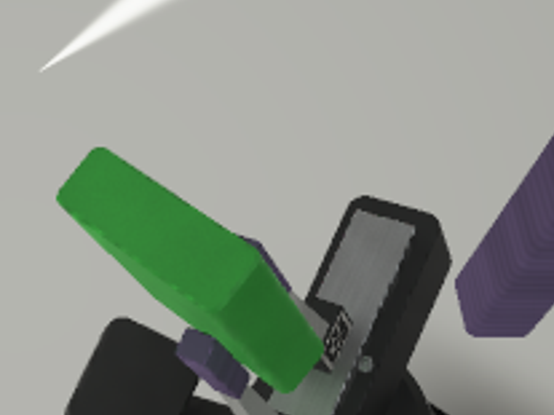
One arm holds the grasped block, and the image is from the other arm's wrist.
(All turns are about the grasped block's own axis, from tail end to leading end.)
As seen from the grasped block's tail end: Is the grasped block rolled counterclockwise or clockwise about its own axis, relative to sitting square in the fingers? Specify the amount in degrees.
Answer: counterclockwise, 15 degrees
